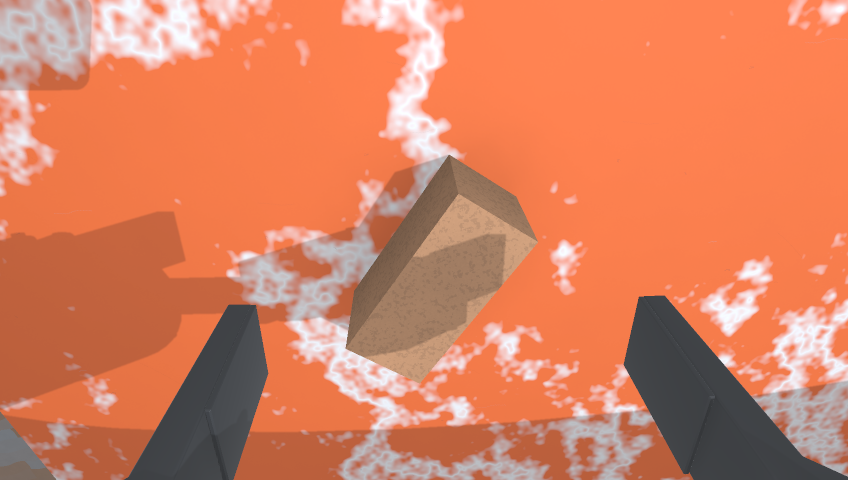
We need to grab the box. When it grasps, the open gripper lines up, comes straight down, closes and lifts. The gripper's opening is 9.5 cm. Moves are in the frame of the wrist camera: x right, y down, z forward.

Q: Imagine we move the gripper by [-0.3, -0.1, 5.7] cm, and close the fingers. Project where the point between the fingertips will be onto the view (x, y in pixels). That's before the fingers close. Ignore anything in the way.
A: [432, 305]

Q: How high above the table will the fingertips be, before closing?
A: 4.7 cm

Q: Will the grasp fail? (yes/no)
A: yes
